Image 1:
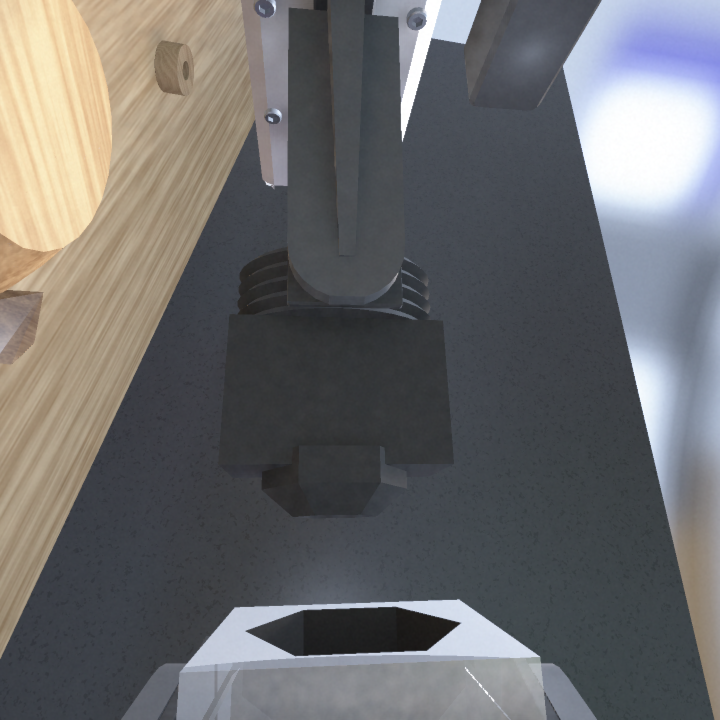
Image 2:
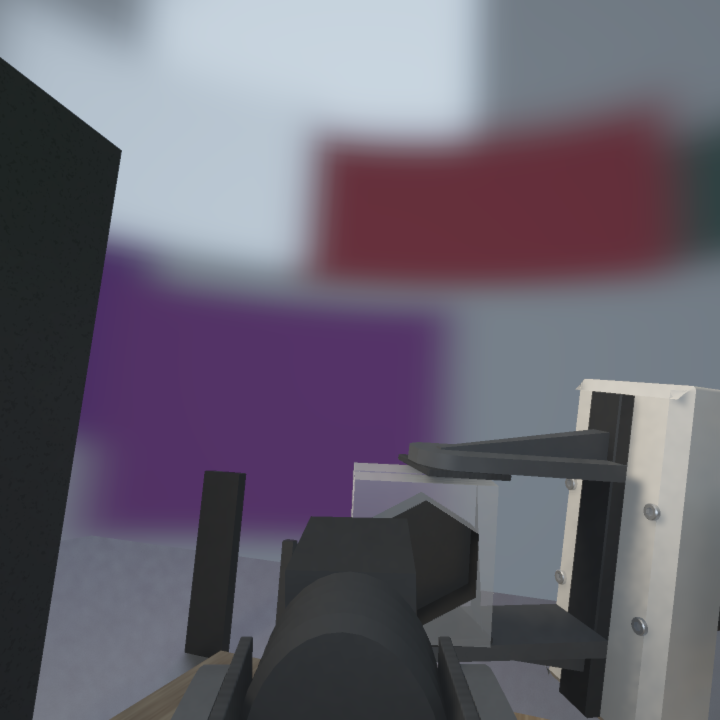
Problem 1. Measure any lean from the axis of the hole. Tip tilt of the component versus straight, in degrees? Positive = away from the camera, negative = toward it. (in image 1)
-4°
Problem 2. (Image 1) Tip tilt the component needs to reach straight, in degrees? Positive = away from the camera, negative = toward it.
+4°
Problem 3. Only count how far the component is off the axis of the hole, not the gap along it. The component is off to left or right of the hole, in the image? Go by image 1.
Left
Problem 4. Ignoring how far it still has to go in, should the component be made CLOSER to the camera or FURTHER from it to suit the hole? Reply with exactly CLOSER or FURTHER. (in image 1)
CLOSER
